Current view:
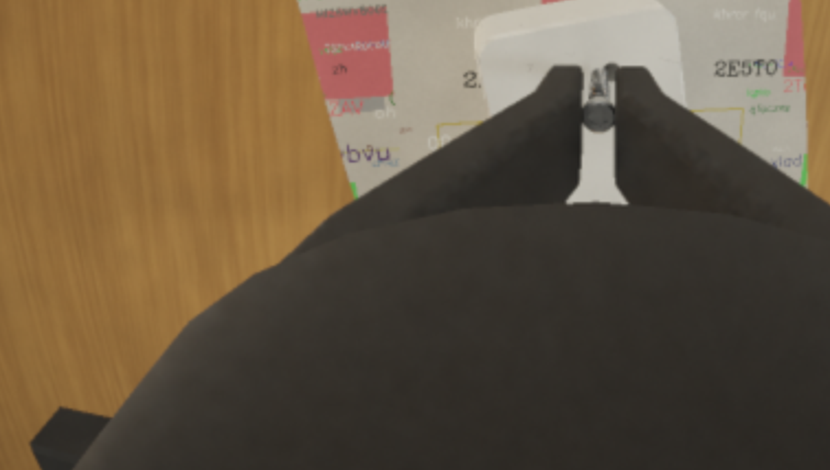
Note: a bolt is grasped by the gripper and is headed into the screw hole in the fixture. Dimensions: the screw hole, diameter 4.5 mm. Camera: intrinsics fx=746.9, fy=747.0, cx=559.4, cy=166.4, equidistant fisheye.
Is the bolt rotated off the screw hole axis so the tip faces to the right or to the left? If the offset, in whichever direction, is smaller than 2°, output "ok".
right

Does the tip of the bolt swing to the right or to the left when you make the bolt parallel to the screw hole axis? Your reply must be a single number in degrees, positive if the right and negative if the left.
-11

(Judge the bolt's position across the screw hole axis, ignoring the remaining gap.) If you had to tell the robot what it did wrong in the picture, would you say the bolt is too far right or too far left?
I'd say it's too far left.

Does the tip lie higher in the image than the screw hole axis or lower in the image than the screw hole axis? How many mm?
lower, 0.3 mm

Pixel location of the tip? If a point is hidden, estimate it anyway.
x=599, y=76

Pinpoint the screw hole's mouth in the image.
x=611, y=72

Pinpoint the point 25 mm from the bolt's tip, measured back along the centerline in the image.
x=598, y=111

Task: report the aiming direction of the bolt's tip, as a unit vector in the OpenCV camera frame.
[0.05, -0.38, 0.93]

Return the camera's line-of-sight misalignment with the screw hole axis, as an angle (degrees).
21°

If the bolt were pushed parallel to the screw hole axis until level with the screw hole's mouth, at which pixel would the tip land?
x=598, y=73

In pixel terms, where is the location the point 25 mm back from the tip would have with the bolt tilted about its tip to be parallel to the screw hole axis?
x=623, y=116

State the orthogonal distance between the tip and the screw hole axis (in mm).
3.0 mm
